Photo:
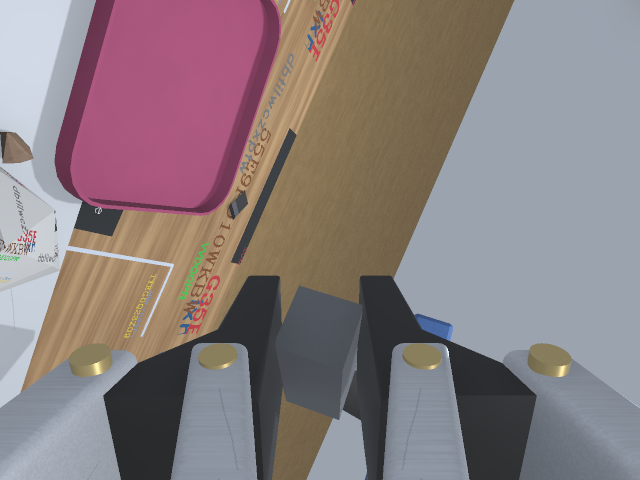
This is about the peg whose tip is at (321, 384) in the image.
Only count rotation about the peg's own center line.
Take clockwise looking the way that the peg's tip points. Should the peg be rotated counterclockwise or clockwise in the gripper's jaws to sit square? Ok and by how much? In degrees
counterclockwise, 20 deg
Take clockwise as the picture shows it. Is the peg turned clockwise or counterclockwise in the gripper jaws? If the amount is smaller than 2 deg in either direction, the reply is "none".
clockwise
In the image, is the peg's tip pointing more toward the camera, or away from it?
away
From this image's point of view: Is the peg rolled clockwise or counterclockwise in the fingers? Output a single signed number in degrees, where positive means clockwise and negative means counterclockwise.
+20
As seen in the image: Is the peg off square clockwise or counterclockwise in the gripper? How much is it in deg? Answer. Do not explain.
clockwise, 20 deg
